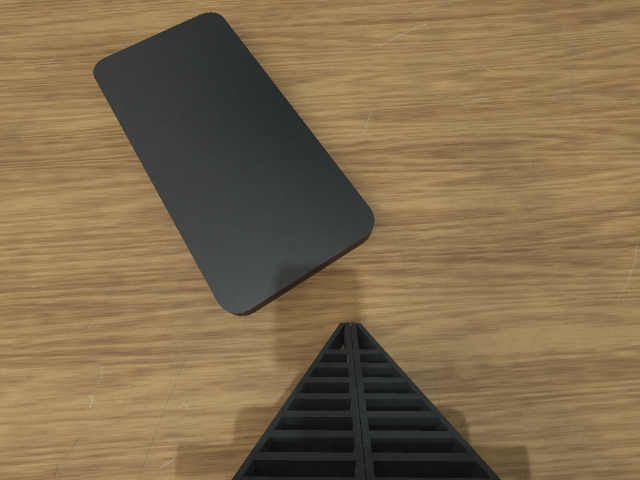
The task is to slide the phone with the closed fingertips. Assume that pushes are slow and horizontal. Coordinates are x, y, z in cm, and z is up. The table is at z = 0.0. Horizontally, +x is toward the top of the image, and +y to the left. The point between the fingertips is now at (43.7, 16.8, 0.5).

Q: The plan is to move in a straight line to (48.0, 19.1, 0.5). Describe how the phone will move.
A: It slides along with almost no turn.

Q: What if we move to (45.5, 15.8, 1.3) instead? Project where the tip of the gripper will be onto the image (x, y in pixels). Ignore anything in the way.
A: (375, 281)

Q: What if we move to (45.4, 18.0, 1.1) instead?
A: (318, 286)
